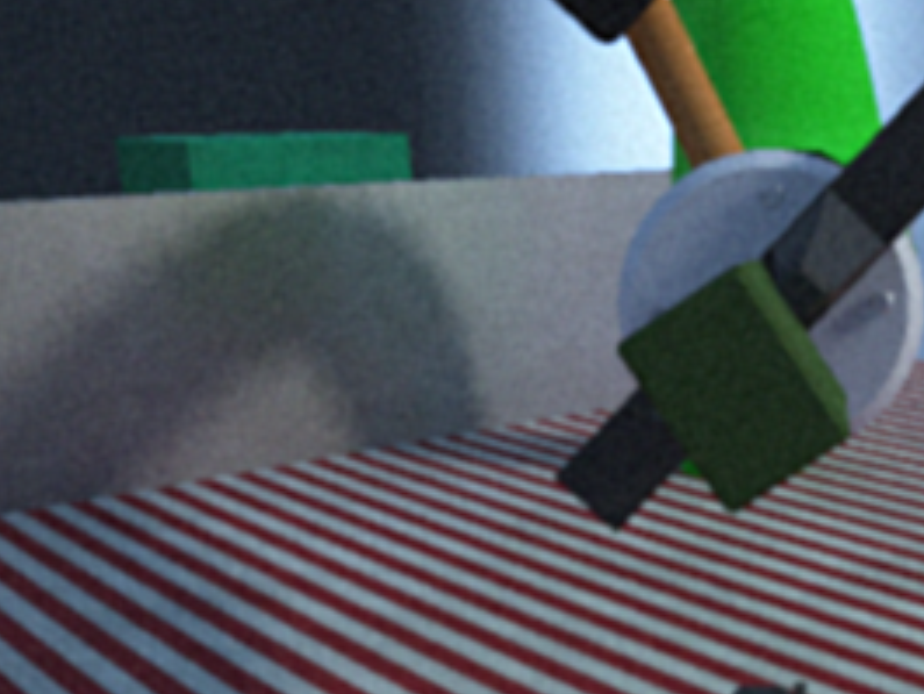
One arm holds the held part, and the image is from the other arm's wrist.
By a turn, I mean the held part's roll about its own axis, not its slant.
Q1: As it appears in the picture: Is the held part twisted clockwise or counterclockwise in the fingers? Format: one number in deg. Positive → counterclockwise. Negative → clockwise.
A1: -13
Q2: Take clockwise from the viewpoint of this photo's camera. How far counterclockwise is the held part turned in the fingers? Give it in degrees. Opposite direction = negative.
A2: -13
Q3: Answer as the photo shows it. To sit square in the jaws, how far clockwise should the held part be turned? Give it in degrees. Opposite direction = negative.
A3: -13
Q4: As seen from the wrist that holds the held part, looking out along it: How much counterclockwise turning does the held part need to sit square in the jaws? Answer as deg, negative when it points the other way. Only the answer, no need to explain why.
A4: -13
